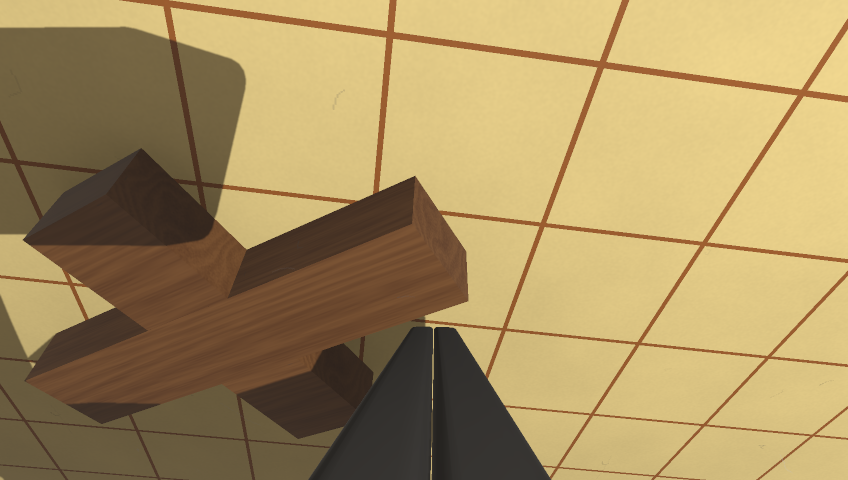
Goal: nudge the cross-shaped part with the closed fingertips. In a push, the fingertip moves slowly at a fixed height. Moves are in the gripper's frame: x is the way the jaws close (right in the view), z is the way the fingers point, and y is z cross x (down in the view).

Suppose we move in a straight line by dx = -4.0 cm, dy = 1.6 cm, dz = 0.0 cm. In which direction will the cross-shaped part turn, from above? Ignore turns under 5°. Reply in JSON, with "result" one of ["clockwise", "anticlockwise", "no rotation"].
{"result": "clockwise"}

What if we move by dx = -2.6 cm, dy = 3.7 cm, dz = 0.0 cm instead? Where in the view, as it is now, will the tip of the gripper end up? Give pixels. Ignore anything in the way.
(334, 420)

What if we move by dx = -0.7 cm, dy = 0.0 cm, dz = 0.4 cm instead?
(400, 322)
